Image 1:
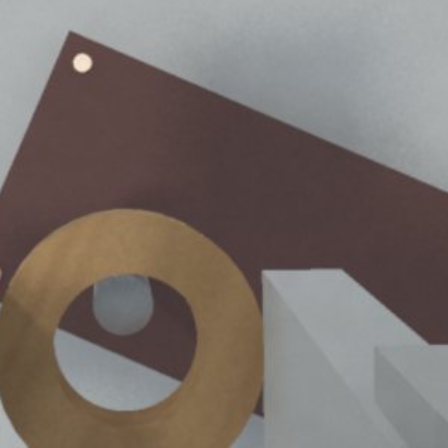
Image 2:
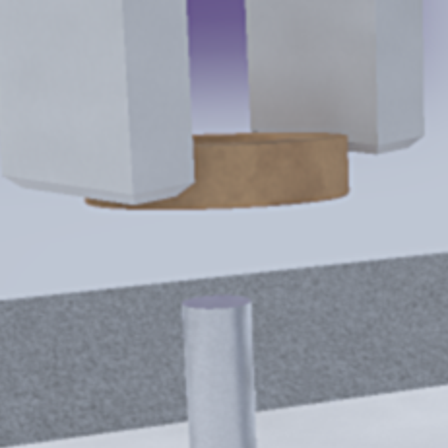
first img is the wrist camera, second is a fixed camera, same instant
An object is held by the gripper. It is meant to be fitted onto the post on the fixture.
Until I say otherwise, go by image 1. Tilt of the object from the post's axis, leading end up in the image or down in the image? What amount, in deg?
down, 3 degrees
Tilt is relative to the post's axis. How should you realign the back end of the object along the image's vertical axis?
Tilt it down
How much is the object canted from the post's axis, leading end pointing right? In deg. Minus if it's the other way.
-3
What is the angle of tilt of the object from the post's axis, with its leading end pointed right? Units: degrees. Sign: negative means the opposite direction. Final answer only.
-3
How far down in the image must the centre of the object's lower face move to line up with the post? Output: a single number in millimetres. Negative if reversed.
-1
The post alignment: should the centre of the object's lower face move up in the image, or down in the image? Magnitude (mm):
up, 1 mm
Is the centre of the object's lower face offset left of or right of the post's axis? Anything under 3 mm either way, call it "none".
none
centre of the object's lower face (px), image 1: [125, 337]
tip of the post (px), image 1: [123, 304]
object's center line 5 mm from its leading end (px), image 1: [128, 346]
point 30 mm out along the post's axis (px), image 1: [128, 370]
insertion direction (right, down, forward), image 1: [0.01, 0.02, 1.00]
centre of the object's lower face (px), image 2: [217, 198]
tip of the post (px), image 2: [216, 302]
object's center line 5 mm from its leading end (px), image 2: [216, 158]
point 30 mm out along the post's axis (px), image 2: [205, 65]
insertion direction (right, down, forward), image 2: [0.02, 0.97, 0.26]
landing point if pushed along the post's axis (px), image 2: [222, 302]
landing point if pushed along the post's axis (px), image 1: [123, 311]
